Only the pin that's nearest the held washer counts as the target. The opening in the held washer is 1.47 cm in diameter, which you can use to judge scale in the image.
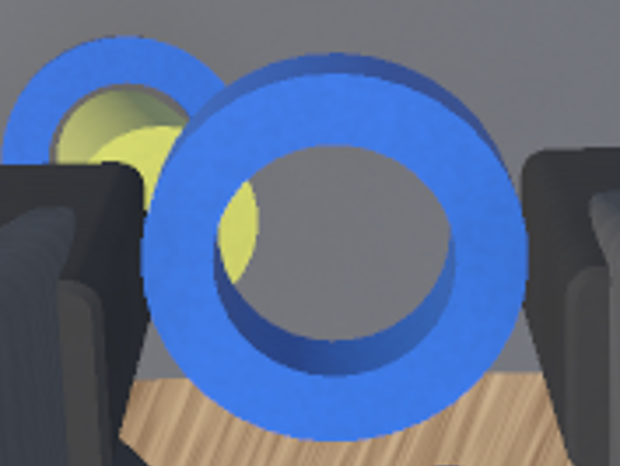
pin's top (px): (162, 222)
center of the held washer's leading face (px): (334, 231)
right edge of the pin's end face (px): (257, 221)
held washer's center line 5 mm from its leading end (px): (334, 256)
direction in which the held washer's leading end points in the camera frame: [0.01, -0.25, 0.97]
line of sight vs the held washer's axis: 17.3 degrees
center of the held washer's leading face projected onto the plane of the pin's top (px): (316, 219)
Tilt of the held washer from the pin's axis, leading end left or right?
right
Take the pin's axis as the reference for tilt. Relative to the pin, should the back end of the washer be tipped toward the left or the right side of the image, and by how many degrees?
Toward the right side, 8.5 degrees
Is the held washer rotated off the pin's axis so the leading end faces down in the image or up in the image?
up
